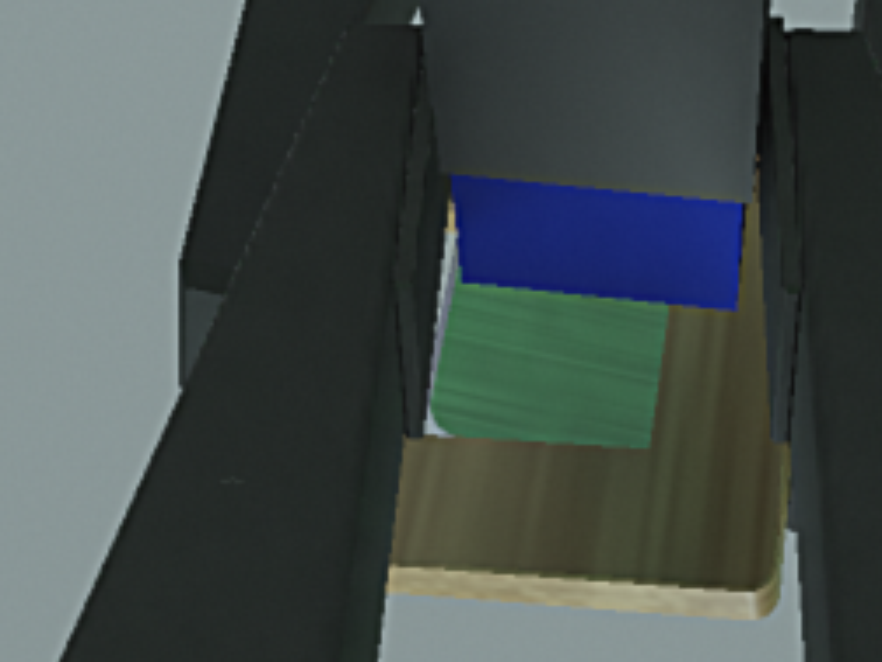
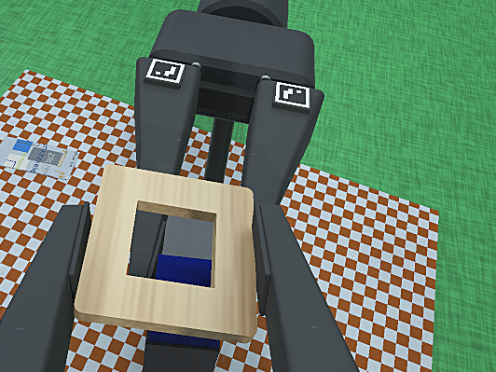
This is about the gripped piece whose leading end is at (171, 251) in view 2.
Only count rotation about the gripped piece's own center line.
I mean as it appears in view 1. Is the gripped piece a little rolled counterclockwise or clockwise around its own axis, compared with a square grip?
counterclockwise
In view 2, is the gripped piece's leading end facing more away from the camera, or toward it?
away
